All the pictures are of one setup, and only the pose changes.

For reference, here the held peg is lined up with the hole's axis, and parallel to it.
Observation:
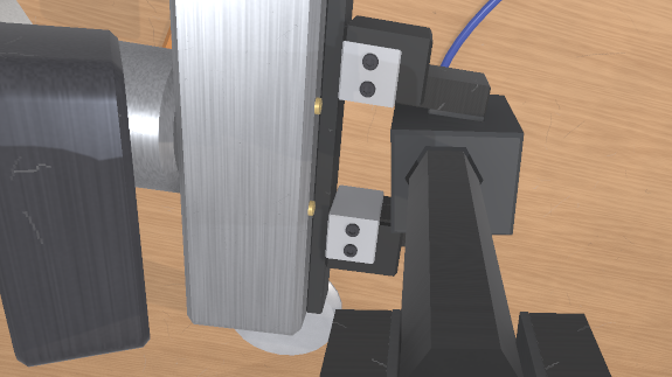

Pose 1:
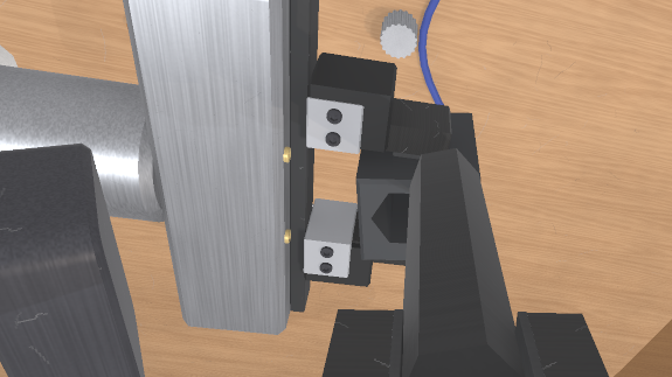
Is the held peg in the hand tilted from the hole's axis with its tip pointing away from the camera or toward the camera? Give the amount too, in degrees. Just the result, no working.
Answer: away, 11.8°
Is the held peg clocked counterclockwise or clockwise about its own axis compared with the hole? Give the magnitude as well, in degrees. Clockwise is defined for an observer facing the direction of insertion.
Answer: counterclockwise, 12.7°
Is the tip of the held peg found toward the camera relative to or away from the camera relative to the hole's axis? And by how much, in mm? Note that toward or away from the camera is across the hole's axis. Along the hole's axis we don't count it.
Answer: toward, 18 mm

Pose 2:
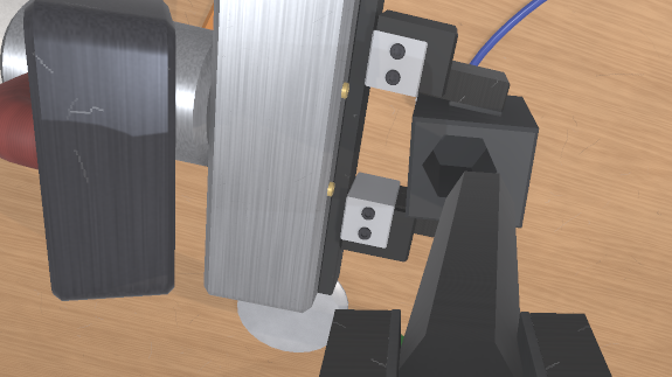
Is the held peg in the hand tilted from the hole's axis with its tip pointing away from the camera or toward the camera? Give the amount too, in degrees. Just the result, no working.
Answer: away, 3.7°
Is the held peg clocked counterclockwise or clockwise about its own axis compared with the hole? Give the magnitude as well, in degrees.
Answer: counterclockwise, 3.0°
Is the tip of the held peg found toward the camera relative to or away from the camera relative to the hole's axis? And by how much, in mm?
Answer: away, 8 mm

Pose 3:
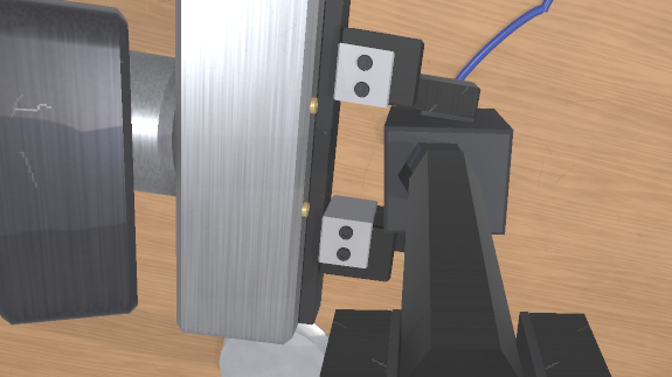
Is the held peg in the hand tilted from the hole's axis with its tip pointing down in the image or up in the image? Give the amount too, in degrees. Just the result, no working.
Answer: up, 7.2°
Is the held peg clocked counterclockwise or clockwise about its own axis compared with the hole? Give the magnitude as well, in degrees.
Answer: 0.0°
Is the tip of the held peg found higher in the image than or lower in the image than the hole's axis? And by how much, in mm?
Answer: 0 mm

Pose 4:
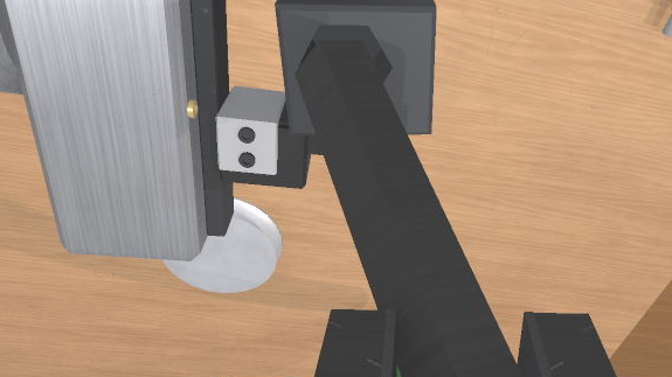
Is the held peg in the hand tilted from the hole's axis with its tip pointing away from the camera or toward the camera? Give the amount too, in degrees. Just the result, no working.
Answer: toward, 18.2°
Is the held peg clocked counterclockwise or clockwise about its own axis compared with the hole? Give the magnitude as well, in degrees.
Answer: clockwise, 7.9°

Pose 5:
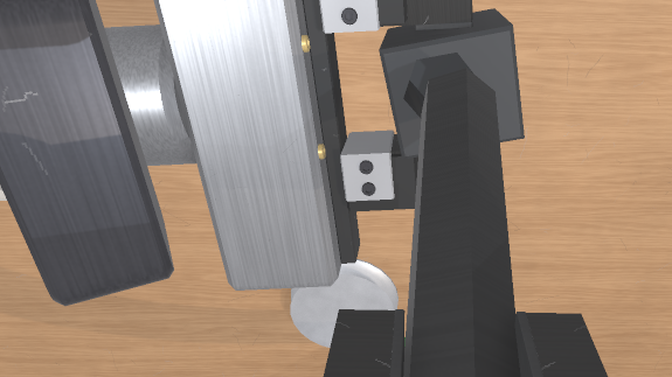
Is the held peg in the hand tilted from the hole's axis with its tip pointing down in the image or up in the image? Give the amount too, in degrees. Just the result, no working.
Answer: up, 18.8°
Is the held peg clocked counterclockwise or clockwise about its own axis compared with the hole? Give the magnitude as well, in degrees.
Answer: counterclockwise, 9.3°
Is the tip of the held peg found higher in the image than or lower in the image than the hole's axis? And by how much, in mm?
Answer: higher, 1 mm

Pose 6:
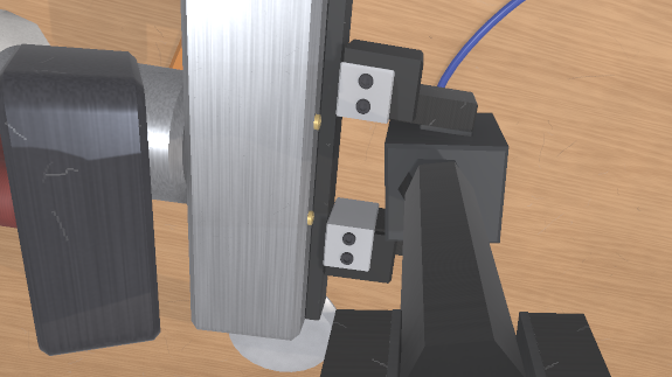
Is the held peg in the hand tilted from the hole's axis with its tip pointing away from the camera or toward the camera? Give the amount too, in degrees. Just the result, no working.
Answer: away, 0.6°
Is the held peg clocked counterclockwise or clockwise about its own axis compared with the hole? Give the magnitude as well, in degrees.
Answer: counterclockwise, 6.8°
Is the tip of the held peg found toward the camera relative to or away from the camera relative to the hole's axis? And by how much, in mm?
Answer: toward, 3 mm

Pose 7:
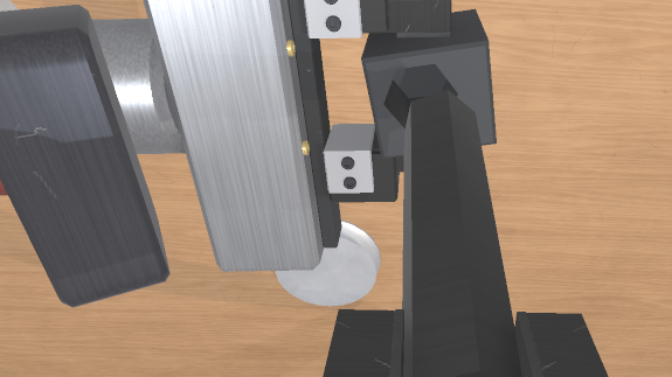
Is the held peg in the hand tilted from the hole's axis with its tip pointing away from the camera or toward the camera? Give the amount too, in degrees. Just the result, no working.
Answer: toward, 8.3°
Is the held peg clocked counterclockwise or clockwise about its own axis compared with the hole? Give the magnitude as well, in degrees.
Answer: counterclockwise, 10.4°
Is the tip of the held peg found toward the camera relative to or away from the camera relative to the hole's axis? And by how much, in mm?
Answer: 0 mm
